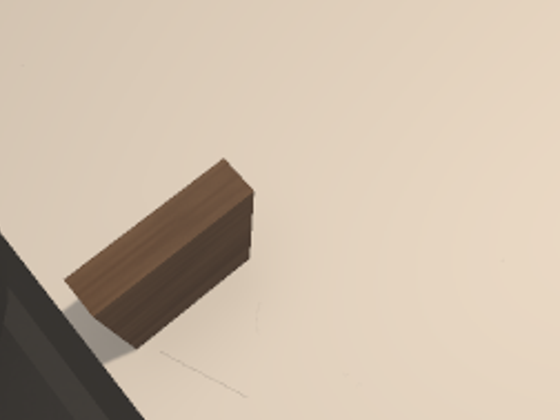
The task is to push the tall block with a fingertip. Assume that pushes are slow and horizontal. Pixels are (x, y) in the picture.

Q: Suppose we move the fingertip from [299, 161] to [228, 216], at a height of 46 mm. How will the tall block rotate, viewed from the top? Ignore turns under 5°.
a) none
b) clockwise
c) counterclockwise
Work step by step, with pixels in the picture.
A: In the picture, it goes mostly left.
The center of mass is at [174, 267]. Projected to the push's height, it's at [172, 261].
The push's line passes through the center of mass.
Pushing left, through the center of mass, slides it with almost no turn.
Answer: a
